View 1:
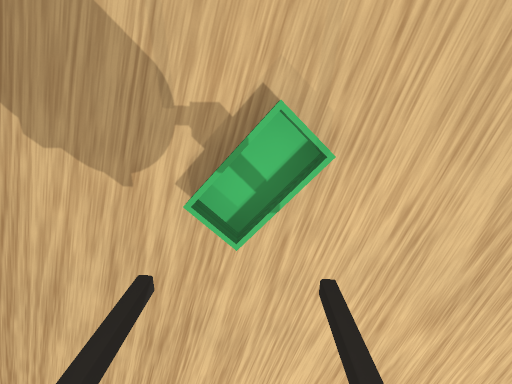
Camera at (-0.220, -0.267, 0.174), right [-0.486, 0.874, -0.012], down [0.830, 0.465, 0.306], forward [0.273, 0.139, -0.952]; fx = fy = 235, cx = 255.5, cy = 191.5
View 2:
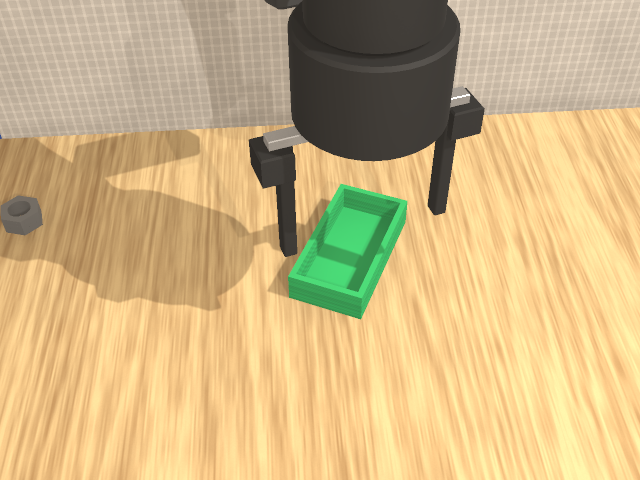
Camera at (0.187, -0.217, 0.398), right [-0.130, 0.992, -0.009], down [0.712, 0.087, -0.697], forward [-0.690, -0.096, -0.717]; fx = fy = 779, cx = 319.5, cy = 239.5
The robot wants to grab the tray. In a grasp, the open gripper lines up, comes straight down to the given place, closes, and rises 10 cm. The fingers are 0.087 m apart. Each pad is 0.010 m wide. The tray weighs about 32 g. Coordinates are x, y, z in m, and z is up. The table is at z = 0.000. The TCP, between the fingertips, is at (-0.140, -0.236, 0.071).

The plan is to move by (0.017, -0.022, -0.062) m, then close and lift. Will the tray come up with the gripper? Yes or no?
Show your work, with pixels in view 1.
Open fingertips: (153, 233) and (264, 236)
Their height above the table: 0.009 m
Way in: clear.
The fingers overlap it by 0.012 m from their tips.
They only catch its edge, so the first finger pushes it aside.
Answer: No

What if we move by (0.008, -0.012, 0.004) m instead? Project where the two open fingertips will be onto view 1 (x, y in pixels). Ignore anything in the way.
(122, 290) and (292, 294)

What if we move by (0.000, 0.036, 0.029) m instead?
(203, 363) and (406, 368)
